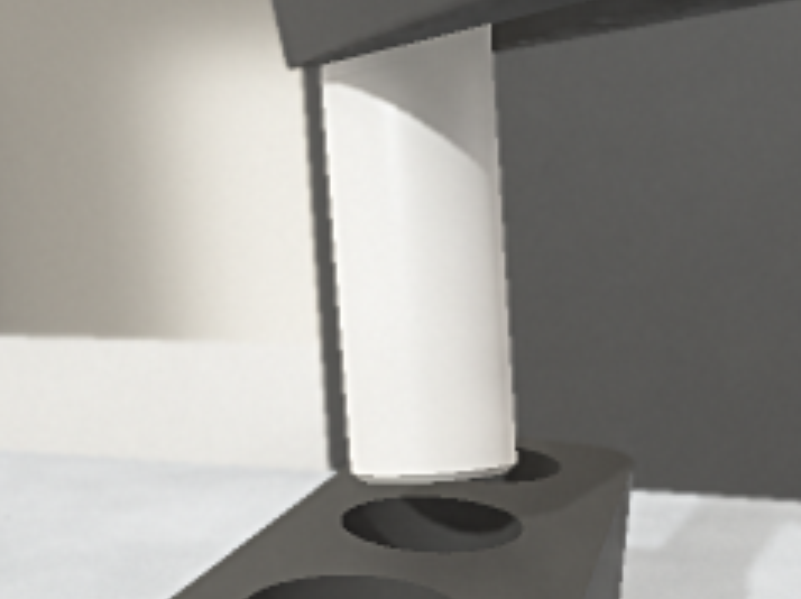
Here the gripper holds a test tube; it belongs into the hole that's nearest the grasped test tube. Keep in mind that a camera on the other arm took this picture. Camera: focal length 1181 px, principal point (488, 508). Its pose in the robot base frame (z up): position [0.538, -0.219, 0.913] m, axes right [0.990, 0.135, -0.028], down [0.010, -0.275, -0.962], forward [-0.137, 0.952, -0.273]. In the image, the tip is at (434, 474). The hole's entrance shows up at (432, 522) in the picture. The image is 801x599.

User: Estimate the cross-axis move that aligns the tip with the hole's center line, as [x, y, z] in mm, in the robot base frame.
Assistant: [0.0, -0.1, 0.0]
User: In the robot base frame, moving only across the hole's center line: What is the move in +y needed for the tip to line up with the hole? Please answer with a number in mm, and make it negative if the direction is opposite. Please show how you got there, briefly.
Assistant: Move right ≈ 0.0 mm, along [0.98, 0.16, -0.09]
Move away from the camera ≈ -0.1 mm, along [-0.16, 0.99, 0.02]
y: 0.0 × 0.16 + -0.1 × 0.99 = -0.1 mm
So: -0.1
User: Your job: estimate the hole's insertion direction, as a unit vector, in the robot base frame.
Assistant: [-0.09, 0.01, -1.00]
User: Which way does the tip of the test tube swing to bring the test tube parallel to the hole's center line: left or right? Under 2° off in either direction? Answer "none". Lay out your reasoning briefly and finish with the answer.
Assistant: Tip at (434, 474)
30 mm back along its center line: (417, 213)
If it were straight, that would be at (448, 211)
The difference has a component of 31.3 px left
At about 8.95 px/mm, that's 31.3 / 8.95 = 3.5 mm
Its rear end leans asin(3.5 / 30) = 7° that way, so its tip points right
So: Left
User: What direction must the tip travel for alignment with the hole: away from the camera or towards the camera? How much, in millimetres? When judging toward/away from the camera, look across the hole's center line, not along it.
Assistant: Towards, 0.1 mm
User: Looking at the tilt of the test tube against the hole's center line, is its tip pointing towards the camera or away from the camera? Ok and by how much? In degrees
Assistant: Towards, 10°
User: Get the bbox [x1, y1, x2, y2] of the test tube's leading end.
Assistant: [360, 466, 508, 483]
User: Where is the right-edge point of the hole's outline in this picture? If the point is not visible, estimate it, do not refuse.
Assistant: (523, 527)
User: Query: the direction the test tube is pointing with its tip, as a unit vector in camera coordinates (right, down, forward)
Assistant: [0.06, 0.99, 0.13]
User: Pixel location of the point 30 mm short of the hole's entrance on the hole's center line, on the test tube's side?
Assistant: (445, 266)
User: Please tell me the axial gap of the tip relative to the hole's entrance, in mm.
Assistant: 5.9 mm
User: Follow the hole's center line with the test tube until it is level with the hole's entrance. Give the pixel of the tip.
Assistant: (432, 522)
